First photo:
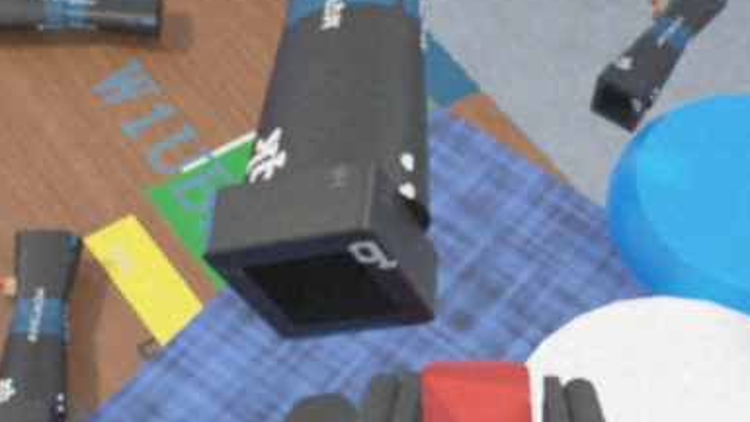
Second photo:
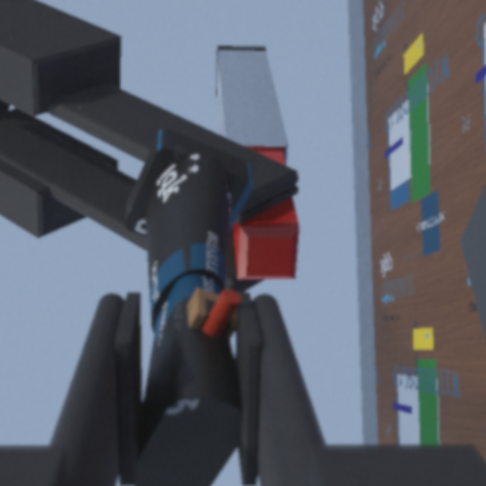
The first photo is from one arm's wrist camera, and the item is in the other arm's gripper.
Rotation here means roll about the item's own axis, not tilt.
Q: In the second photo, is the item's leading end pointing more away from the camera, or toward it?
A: Away
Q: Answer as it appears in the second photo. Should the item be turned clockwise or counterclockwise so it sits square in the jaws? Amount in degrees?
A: Counterclockwise, 23°
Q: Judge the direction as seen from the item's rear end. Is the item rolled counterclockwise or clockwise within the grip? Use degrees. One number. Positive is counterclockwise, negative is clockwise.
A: -23
